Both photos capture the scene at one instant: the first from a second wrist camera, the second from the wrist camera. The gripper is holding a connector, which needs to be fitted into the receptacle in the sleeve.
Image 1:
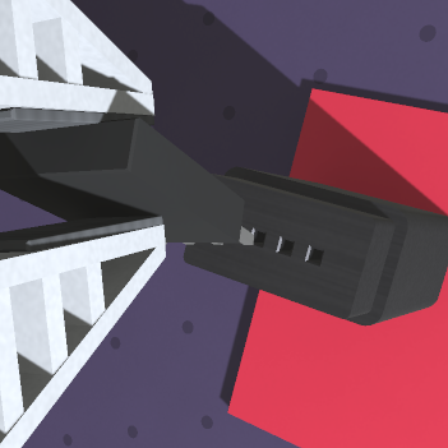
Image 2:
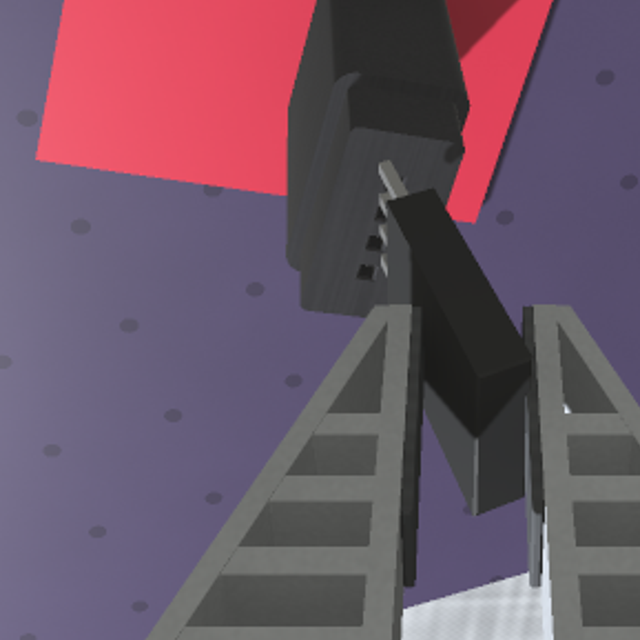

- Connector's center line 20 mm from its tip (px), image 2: [443, 326]
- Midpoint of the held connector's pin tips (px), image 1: [204, 239]
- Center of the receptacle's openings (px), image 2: [381, 228]
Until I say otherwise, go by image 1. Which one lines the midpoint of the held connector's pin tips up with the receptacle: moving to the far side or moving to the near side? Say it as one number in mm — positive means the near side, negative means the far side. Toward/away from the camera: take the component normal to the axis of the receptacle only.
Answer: 8
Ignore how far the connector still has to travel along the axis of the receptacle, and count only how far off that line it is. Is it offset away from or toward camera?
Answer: Away
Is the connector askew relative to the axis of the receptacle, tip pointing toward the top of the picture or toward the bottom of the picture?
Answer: Down
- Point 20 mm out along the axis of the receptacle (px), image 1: [204, 241]
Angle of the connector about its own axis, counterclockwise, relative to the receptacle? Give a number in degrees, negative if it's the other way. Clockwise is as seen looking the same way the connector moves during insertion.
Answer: 16
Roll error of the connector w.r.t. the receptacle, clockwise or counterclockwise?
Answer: Counterclockwise
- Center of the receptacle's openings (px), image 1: [271, 242]
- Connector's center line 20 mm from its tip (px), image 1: [134, 197]
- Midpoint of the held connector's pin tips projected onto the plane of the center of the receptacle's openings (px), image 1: [226, 240]
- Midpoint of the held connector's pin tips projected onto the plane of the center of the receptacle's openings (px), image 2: [381, 179]
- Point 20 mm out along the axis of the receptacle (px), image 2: [391, 338]
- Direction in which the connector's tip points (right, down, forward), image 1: [0.45, 0.24, 0.86]
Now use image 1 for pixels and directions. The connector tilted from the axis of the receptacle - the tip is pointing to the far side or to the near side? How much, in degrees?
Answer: 3° to the far side
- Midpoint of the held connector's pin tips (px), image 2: [385, 213]
